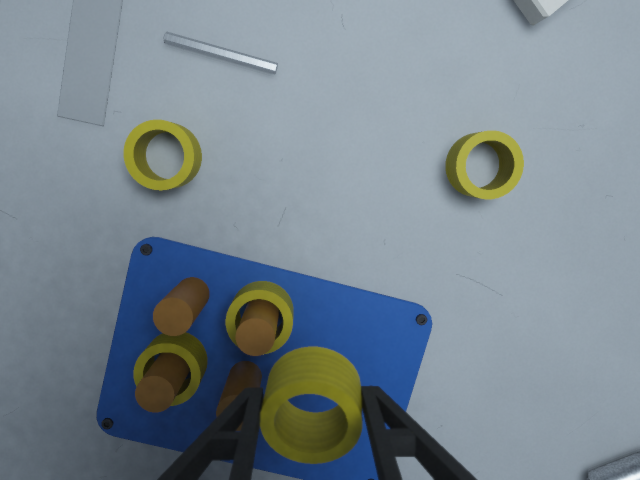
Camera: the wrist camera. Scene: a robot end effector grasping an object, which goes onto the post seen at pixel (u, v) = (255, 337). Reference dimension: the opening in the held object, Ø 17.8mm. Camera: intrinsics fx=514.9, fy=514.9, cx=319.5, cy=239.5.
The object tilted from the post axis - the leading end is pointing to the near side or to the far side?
Near side

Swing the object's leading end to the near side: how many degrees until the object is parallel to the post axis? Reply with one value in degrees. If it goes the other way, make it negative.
-13

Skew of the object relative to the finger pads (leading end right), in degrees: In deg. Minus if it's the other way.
4

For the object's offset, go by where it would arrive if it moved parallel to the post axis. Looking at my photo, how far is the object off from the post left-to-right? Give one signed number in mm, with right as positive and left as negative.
+19.1 mm

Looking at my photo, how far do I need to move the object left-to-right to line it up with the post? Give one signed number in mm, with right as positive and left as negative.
-19.1 mm

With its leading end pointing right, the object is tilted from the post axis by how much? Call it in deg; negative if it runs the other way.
3

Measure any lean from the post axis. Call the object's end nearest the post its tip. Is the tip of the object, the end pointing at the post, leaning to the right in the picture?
Yes
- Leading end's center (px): [314, 385]
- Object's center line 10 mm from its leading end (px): [312, 410]
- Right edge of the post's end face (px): [274, 339]
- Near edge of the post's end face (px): [257, 318]
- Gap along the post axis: 37.6 mm
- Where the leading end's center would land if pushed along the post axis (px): [312, 337]
